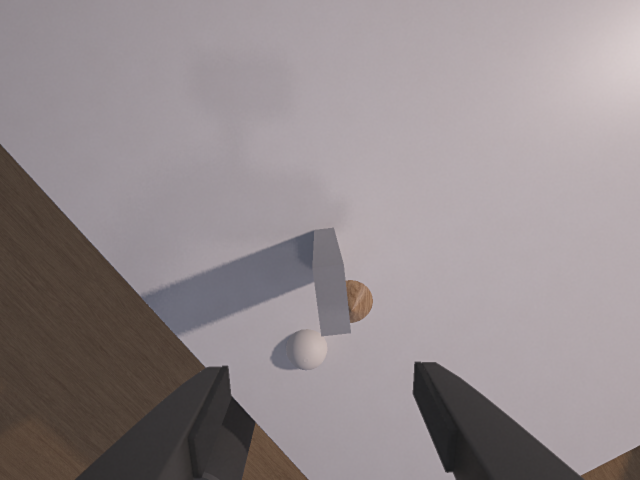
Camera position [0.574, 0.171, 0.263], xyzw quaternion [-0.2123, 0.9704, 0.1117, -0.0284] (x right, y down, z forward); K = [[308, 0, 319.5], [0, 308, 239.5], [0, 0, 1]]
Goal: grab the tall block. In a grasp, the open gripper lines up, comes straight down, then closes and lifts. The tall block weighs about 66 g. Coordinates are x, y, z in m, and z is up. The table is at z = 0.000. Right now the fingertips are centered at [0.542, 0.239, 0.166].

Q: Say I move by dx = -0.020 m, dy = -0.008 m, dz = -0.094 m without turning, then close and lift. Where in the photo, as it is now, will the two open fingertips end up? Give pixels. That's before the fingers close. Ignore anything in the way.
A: [302, 286] and [402, 284]

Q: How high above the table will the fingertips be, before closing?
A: 0.072 m

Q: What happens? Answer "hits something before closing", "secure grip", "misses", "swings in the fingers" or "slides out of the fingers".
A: secure grip

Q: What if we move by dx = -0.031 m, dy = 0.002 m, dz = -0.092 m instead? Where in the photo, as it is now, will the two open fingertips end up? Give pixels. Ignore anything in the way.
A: [311, 306] and [411, 304]

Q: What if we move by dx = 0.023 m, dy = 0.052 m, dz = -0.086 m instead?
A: [205, 342] and [305, 340]

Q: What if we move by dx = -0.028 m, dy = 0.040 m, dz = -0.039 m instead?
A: [274, 410] and [400, 407]

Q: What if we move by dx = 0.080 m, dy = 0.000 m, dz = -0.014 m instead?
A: [42, 281] and [217, 277]

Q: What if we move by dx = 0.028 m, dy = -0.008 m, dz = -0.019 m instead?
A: [185, 309] and [348, 306]

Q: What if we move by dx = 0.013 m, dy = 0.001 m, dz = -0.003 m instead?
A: [198, 364] and [378, 360]

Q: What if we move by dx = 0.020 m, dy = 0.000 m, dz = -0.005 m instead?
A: [183, 352] and [361, 349]
